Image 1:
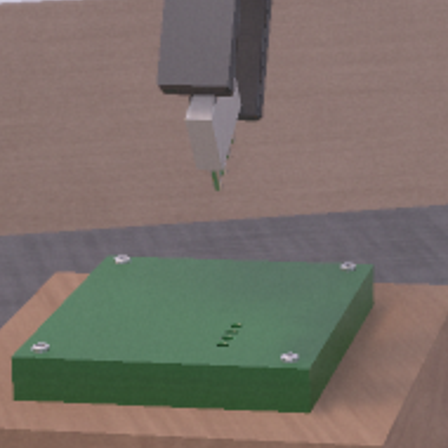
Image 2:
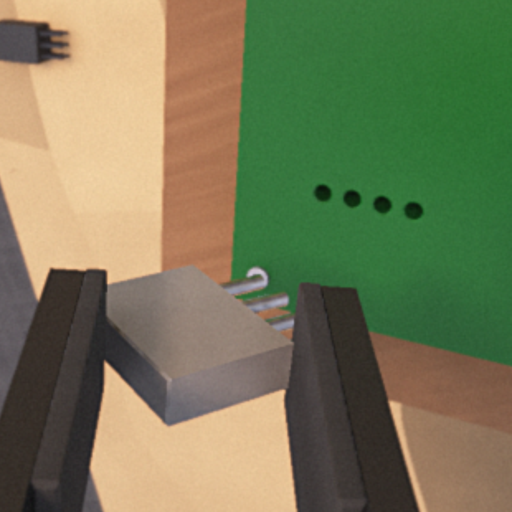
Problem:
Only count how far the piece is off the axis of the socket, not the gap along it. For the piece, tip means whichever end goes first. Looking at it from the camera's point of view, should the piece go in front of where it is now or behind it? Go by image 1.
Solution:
front
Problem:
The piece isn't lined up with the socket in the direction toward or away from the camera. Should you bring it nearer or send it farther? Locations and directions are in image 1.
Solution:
Nearer
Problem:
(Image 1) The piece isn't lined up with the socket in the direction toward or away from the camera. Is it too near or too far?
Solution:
Too far
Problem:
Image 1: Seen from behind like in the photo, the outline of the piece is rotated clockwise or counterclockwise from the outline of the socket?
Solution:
clockwise
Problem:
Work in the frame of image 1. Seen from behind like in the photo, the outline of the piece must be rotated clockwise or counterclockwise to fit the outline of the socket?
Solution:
counterclockwise
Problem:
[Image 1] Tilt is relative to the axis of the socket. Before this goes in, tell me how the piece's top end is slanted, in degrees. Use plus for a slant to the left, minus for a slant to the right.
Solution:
+8°
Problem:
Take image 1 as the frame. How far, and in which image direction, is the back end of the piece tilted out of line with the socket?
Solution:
8° to the left
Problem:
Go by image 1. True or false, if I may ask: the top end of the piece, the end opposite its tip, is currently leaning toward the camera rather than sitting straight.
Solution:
True
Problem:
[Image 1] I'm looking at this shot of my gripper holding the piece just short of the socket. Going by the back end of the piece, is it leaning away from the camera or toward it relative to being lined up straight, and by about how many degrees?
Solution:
Toward the camera, 31°
